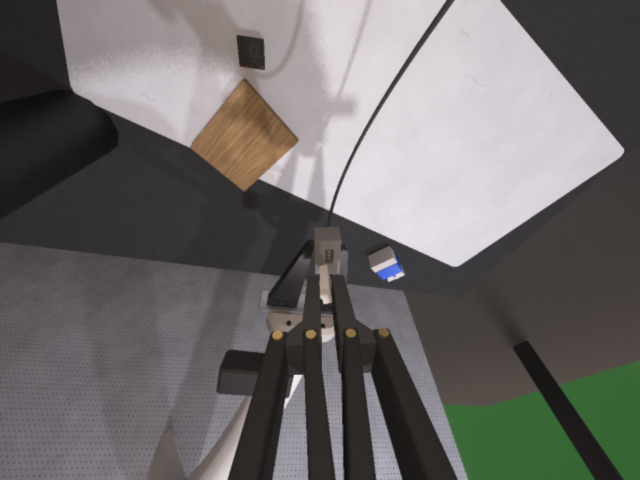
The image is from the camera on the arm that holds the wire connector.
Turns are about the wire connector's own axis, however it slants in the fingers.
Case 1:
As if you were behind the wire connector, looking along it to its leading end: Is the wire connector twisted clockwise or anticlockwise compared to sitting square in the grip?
anticlockwise
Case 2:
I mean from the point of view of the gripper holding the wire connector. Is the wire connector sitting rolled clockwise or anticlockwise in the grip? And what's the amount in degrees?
11° anticlockwise
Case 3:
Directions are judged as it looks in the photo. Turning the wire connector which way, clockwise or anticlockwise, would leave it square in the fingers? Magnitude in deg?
11° clockwise
